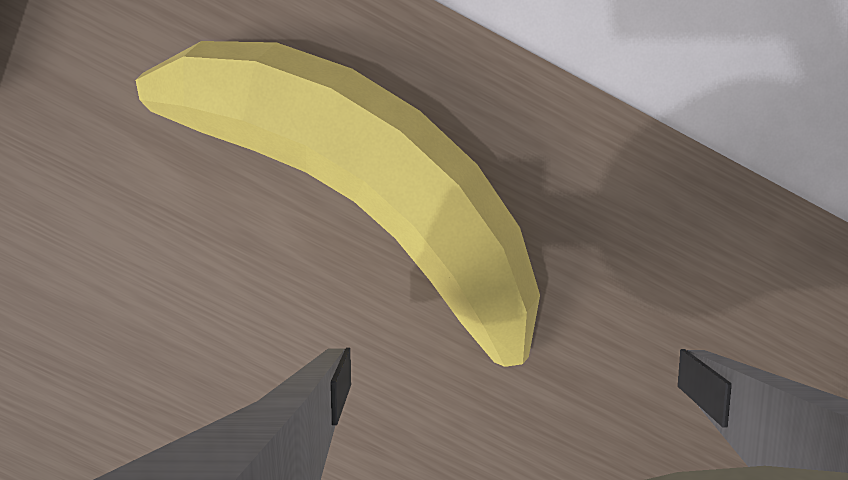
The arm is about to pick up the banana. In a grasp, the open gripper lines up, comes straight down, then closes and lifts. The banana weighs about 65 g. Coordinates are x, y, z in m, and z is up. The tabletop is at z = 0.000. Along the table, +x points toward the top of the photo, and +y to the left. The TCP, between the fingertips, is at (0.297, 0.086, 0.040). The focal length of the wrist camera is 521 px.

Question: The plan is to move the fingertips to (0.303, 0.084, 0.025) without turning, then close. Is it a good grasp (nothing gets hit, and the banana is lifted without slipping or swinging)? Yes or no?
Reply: No

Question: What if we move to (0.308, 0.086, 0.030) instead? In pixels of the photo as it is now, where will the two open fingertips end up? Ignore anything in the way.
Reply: (356, 313) and (662, 314)

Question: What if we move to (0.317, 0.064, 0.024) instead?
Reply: (440, 273) and (736, 274)

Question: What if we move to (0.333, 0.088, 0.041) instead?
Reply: (336, 220) and (680, 221)

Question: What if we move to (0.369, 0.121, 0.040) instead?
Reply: (185, 61) and (541, 60)
